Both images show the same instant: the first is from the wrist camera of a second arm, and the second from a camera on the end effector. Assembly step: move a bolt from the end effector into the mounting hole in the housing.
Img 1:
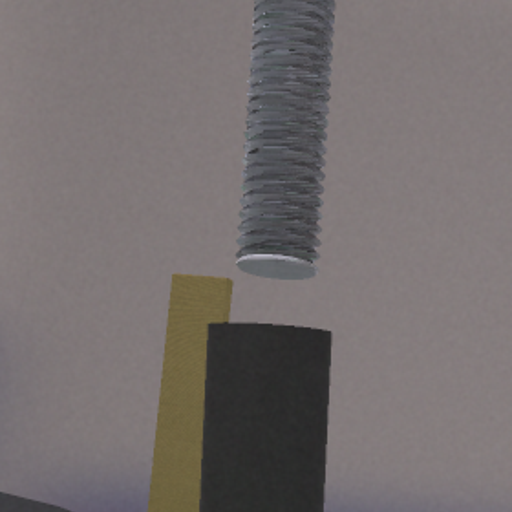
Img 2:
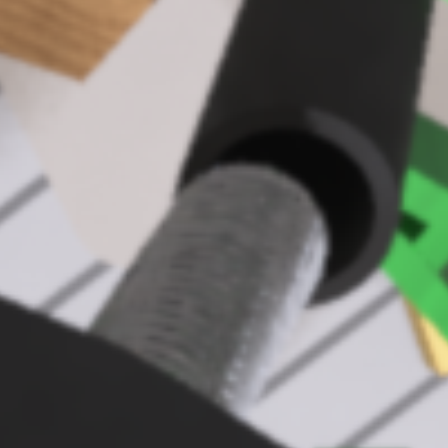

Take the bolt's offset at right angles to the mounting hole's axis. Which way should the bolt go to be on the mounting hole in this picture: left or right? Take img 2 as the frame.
right

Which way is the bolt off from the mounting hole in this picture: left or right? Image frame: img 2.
left

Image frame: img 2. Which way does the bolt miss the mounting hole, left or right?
left

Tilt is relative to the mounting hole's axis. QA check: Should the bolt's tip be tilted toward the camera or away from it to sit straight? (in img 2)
The tip should be tilted 2° toward the camera.

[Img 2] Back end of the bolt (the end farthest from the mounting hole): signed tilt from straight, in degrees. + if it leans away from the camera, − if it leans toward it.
-2°

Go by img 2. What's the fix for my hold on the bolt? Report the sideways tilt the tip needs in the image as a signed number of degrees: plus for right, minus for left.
-6°

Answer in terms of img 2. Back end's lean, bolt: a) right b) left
b

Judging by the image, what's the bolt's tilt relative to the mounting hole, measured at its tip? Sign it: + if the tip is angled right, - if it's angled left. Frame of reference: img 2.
6°
